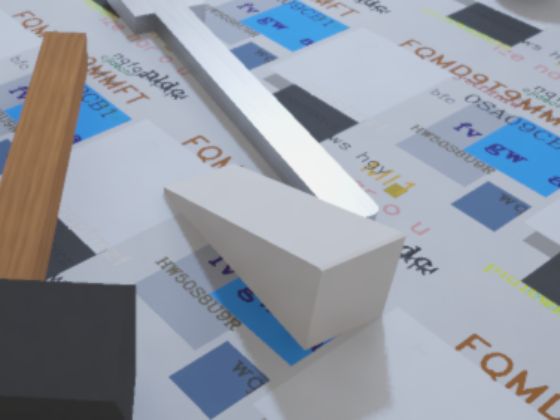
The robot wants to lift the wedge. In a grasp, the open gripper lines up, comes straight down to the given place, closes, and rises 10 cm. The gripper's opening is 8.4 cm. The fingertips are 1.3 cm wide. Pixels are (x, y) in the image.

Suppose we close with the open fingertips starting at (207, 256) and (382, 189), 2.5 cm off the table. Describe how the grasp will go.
It's held firmly, and lifts cleanly.
